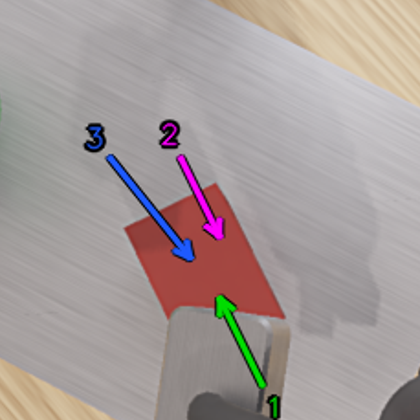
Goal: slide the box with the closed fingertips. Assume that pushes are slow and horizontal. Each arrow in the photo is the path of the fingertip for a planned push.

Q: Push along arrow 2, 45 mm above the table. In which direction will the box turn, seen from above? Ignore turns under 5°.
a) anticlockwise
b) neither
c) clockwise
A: c
